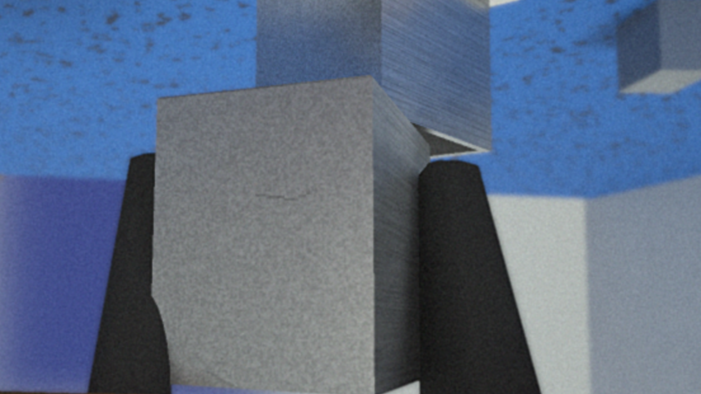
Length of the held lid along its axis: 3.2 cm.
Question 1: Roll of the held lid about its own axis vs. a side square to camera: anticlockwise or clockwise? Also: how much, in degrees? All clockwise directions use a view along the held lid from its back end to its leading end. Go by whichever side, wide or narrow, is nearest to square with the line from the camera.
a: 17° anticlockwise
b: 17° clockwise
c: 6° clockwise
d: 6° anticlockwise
a

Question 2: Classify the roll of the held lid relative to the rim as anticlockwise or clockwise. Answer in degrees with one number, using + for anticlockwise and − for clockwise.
-18

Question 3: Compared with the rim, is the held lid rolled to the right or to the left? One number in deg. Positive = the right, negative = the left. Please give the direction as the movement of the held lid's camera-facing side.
18

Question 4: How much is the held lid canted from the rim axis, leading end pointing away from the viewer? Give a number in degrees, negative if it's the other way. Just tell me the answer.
0

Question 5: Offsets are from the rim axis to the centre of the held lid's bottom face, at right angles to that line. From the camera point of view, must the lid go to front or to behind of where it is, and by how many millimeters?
To behind, 15.6 mm

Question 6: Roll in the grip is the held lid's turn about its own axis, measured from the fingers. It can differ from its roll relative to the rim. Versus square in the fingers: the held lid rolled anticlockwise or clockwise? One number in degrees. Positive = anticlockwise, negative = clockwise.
25

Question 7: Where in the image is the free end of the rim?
[377, 142]

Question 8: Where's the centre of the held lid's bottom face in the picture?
[307, 122]

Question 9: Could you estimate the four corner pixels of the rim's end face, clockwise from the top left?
[254, 132], [381, 111], [492, 151], [374, 165]

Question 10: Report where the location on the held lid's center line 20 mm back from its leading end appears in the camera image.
[307, 282]

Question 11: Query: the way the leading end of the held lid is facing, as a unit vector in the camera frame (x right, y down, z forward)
[0.02, -0.99, 0.12]

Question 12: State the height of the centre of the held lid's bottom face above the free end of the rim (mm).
0.6

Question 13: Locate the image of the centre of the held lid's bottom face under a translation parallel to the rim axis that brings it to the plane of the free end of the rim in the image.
[307, 118]

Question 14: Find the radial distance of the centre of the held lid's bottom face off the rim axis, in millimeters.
18.1
